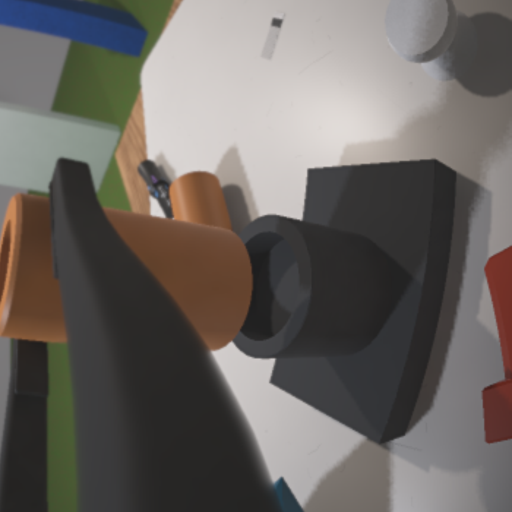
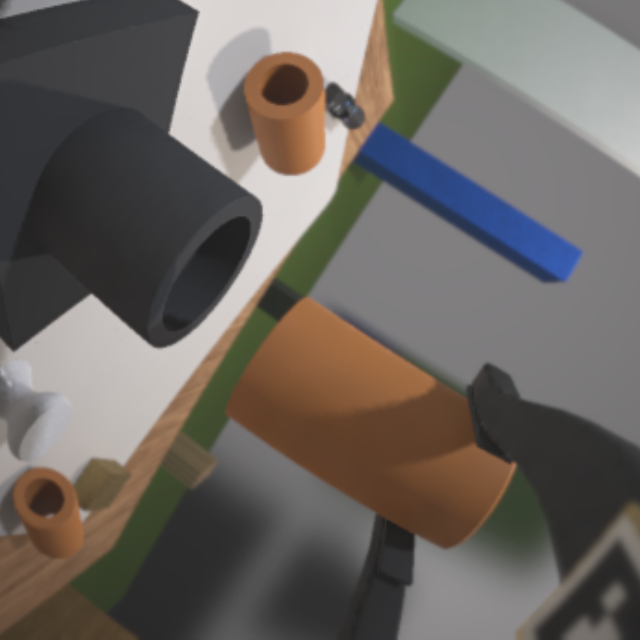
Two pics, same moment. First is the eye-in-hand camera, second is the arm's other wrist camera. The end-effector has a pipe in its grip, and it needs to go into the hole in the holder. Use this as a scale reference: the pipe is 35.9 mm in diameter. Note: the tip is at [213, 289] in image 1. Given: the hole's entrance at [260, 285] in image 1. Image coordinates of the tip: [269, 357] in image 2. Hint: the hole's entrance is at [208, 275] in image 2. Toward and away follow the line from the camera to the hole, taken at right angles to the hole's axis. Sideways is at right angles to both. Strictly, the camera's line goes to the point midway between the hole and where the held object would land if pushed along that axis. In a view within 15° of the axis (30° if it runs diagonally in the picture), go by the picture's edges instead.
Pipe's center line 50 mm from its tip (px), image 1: [46, 269]
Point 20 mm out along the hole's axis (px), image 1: [214, 280]
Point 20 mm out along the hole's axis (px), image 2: [267, 318]
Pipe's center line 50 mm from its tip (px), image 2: [443, 467]
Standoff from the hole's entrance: 27 mm
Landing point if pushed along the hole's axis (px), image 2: [183, 292]
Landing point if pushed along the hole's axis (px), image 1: [280, 295]
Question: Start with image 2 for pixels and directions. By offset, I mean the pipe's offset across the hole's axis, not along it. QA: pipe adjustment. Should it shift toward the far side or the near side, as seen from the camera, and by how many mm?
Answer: Far side, 8 mm
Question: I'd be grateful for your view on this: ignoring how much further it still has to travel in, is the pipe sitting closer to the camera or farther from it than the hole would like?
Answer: closer
